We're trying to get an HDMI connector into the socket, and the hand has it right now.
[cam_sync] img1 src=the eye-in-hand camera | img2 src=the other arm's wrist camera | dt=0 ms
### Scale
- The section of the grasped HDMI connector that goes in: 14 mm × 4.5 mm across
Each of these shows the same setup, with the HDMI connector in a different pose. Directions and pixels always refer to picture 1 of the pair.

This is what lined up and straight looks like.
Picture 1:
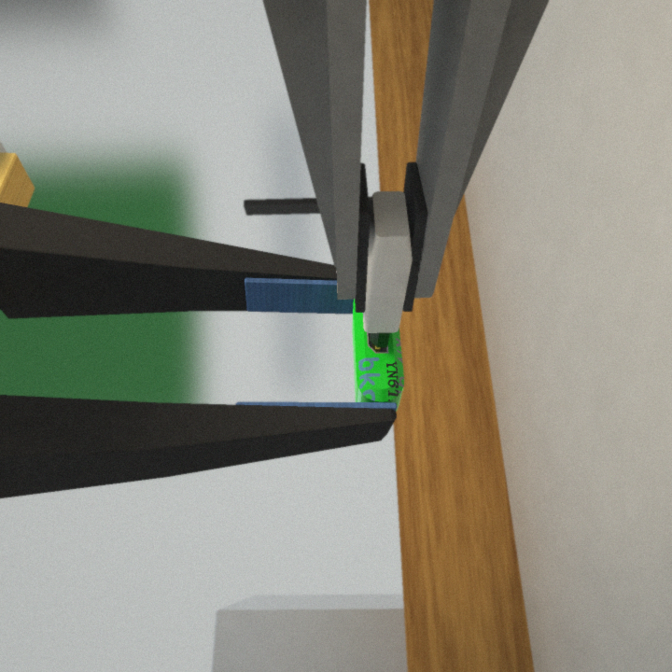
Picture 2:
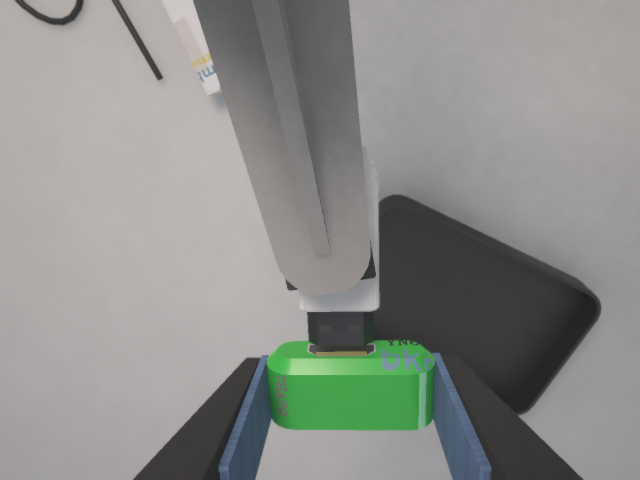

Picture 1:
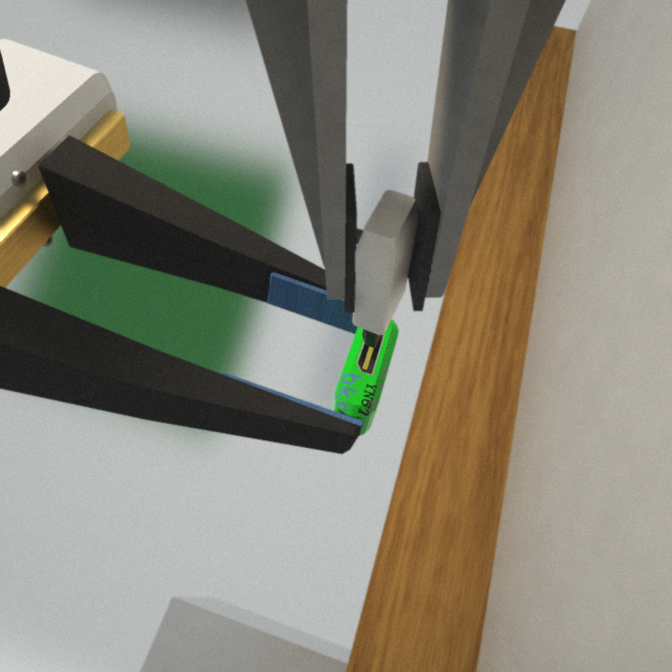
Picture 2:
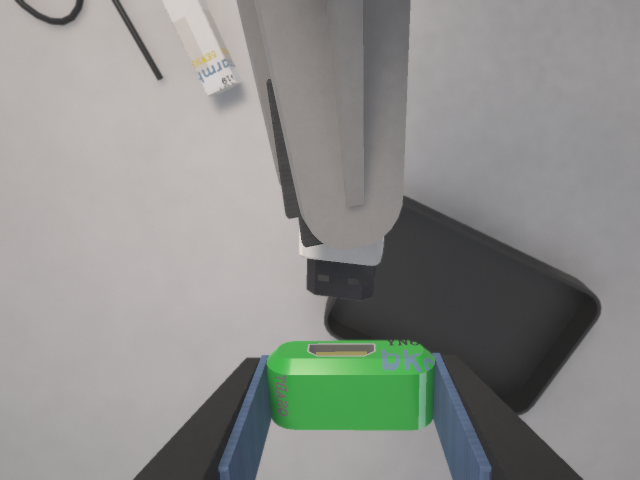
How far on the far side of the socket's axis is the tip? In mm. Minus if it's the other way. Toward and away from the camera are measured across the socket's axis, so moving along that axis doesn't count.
0

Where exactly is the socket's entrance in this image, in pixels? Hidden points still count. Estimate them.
x=369, y=352

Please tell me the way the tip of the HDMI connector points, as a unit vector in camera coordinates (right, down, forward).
[0.01, 0.51, 0.86]

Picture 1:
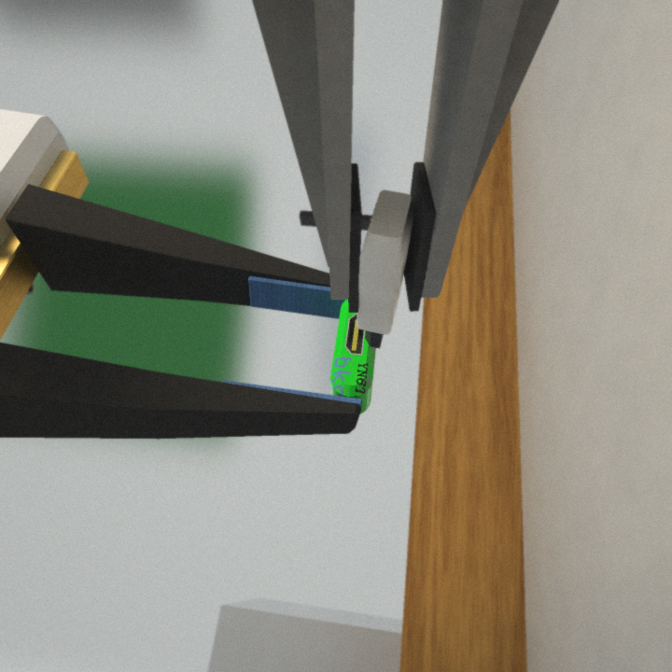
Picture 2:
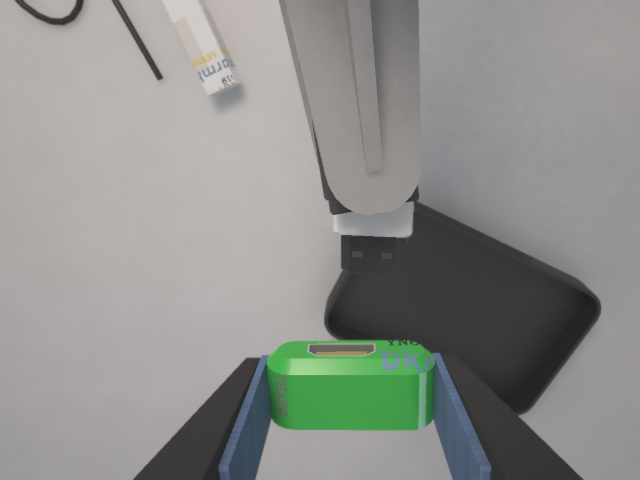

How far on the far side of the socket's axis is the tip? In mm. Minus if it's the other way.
-8

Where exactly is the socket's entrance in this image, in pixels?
x=355, y=333

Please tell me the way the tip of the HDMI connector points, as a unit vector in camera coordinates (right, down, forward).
[0.01, 0.51, 0.86]
